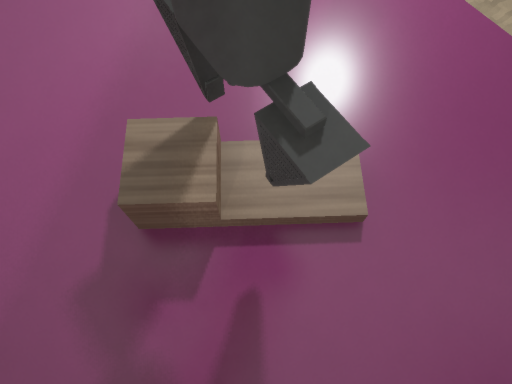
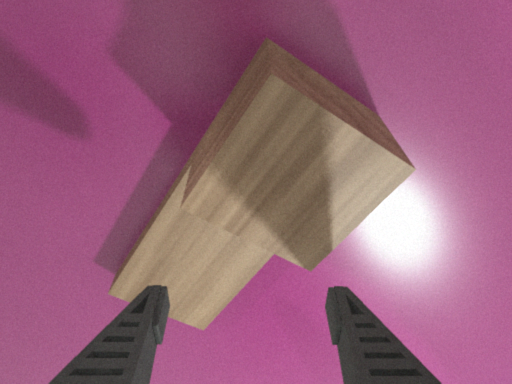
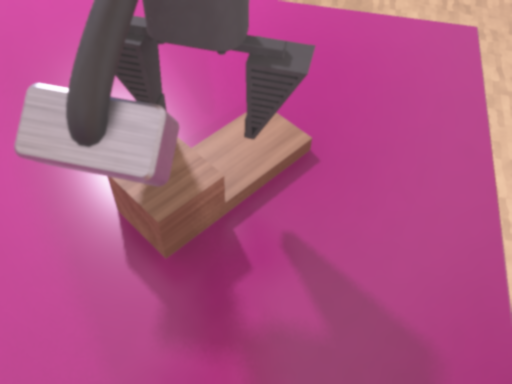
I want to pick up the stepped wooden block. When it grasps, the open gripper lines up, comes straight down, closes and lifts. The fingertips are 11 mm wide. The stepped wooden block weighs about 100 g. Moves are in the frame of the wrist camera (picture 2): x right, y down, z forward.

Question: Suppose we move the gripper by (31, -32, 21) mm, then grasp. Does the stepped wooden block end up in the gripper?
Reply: No.

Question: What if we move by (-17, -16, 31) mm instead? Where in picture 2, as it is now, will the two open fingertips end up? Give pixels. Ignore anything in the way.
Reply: (147, 239) and (275, 240)

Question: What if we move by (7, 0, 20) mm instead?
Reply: (197, 282) and (334, 283)

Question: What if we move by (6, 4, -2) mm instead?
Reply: (184, 308) and (343, 309)
